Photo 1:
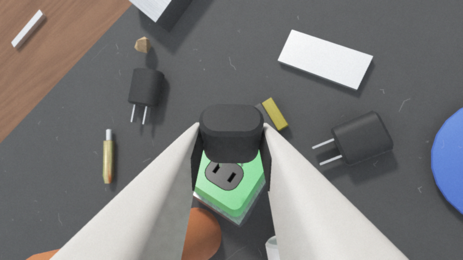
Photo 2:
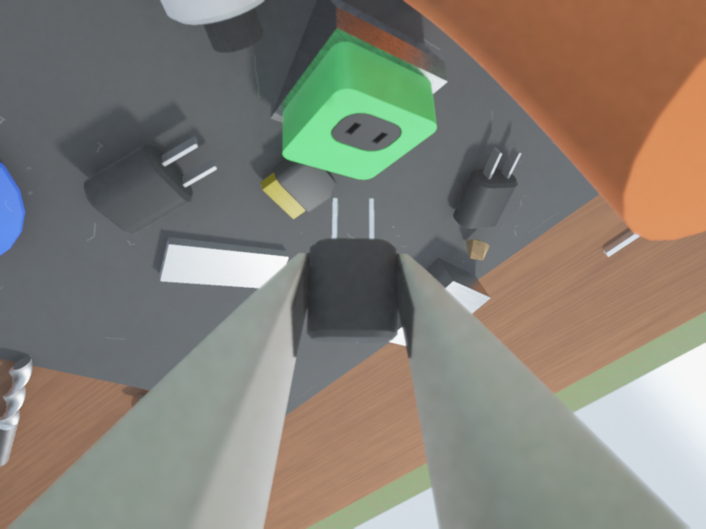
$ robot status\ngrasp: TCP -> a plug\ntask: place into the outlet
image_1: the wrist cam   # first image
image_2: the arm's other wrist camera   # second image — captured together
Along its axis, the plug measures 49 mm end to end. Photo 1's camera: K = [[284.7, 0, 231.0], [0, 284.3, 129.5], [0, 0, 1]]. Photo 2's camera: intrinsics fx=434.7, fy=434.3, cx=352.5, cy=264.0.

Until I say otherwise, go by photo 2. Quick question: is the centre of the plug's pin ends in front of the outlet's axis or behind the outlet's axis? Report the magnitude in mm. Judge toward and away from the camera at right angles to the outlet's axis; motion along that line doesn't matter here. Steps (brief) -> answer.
Photo 2: tip at [353, 201], outlet at [366, 133]
Photo 1: tip at [231, 162], outlet at [224, 172]
Let g be the gap along the axis, d the offset away from photo 2's camera, and s the offset to the right in photo 2
s ≈ -6.3 mm
In photo 2 it looks 22.8 mm out along the axis: 0.83 g + 0.56 d + 0.01 s = 22.8
In photo 1 it looks 5.4 mm out along the axis: 0.38 g + 0.92 d + 0.13 s = 5.4
Solving: g = 31.9 mm, d = -6.4 mm
So: 6.4 mm in front

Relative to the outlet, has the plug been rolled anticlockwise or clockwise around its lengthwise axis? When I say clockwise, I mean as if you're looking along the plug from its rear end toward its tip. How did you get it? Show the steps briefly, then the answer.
Across its tip, its midline runs from [333, 201] to [373, 201]
Matched to the outlet, that would run from [336, 196] to [369, 206]
So it's rolled about 33° anticlockwise
So: anticlockwise

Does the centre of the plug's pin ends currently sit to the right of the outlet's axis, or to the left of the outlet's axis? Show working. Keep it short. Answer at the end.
Tip at [353, 201], outlet at [366, 133]
Gap along the axis ≈ 31.7 mm
Pushed straight in, it lands at [349, 125]
Its miss has a component of 16.3 px to the left
Scale that way ≈ 2.6 px/mm
Offset = 16.3 / 2.6 = 6.3 mm
So: left
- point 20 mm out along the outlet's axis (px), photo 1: [222, 161]
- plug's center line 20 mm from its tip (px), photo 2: [352, 254]
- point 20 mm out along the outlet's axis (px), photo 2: [369, 179]
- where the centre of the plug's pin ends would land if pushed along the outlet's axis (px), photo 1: [233, 180]

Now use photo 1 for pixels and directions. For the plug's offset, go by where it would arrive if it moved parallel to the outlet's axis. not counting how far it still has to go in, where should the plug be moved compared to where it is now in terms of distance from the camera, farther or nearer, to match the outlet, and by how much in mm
farther, 6.9 mm

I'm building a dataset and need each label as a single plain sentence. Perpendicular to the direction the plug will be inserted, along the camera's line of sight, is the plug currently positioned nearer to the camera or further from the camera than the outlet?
It is positioned nearer to the camera.
